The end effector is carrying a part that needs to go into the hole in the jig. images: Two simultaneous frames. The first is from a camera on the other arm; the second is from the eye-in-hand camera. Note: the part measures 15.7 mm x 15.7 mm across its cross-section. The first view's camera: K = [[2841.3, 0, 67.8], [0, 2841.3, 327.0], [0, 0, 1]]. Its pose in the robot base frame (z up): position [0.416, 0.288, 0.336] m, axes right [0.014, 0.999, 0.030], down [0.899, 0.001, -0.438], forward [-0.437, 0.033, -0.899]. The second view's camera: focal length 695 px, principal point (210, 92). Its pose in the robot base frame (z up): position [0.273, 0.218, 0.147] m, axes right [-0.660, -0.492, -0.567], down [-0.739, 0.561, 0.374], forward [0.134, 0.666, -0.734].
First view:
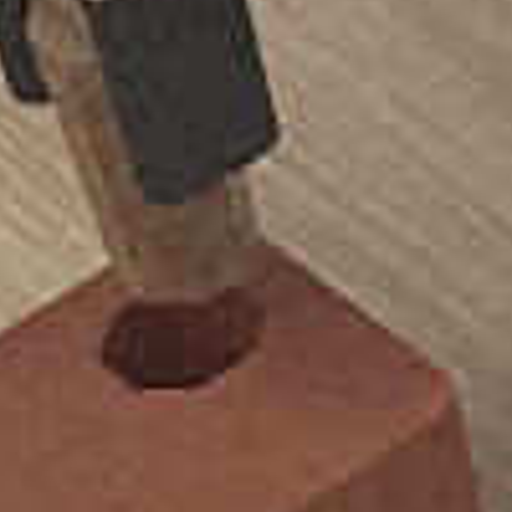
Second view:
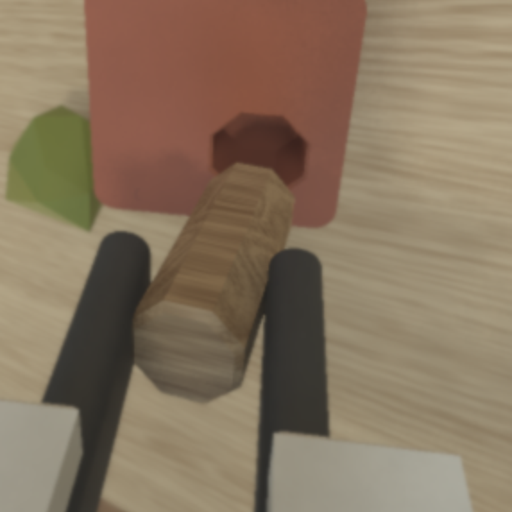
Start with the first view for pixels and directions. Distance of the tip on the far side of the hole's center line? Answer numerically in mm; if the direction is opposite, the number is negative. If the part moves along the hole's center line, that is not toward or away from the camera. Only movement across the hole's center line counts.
+0.7
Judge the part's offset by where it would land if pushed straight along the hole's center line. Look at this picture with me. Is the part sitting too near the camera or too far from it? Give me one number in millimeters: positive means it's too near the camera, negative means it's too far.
-0.7 mm
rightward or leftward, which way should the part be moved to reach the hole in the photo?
leftward
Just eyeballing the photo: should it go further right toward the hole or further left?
It should go further left.
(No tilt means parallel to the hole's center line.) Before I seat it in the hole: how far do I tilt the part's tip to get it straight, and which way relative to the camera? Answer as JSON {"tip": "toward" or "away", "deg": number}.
{"tip": "toward", "deg": 11}
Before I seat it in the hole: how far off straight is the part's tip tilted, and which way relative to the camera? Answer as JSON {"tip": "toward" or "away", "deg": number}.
{"tip": "away", "deg": 11}
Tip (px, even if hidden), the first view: (187, 252)
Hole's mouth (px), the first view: (181, 330)
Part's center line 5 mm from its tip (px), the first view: (178, 224)
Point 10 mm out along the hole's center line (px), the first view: (161, 263)
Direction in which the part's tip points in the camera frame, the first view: [0.23, 0.60, 0.77]
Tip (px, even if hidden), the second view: (251, 201)
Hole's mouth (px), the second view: (258, 157)
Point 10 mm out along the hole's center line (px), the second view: (256, 187)
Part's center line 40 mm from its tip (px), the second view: (185, 351)
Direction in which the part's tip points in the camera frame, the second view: [0.27, -0.36, 0.89]
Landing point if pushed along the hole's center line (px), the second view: (254, 170)
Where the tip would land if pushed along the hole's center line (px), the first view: (206, 318)
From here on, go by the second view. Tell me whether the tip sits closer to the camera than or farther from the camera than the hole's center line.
Farther
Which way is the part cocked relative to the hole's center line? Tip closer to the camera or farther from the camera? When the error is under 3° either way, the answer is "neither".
Farther
